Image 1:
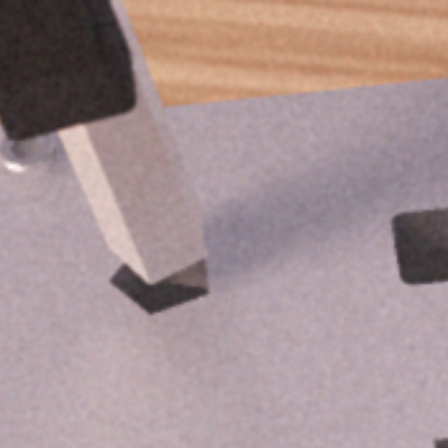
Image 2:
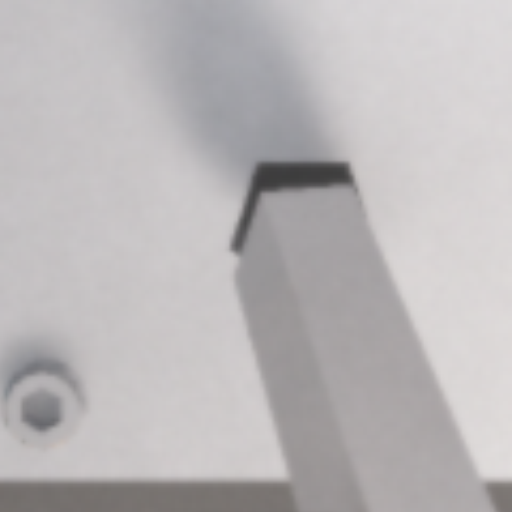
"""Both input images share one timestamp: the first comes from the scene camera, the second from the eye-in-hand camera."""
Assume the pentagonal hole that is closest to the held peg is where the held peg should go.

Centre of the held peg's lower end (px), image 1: (161, 239)
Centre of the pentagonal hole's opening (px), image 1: (162, 275)
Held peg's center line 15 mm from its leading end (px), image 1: (127, 156)
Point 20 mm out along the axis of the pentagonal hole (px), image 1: (142, 123)
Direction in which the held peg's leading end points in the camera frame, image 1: [0.10, 0.31, 0.95]
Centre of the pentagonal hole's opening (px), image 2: (303, 225)
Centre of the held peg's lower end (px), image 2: (306, 246)
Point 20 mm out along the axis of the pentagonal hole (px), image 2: (276, 329)
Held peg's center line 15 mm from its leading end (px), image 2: (346, 357)
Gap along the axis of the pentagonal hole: 5.6 mm
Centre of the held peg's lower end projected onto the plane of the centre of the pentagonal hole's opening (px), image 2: (312, 220)
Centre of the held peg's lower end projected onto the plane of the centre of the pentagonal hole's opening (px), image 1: (166, 279)
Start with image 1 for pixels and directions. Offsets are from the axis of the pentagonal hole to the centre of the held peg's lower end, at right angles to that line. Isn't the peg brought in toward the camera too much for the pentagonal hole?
Yes
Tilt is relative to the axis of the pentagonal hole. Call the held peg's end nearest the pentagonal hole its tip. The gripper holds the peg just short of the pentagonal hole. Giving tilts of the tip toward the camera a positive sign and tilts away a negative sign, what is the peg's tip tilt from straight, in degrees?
-13°
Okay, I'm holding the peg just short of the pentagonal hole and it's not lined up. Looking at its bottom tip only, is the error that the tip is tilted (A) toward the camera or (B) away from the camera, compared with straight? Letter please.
B
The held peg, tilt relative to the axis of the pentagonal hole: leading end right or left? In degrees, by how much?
8° right
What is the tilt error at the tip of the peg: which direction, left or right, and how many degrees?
Right, 8°
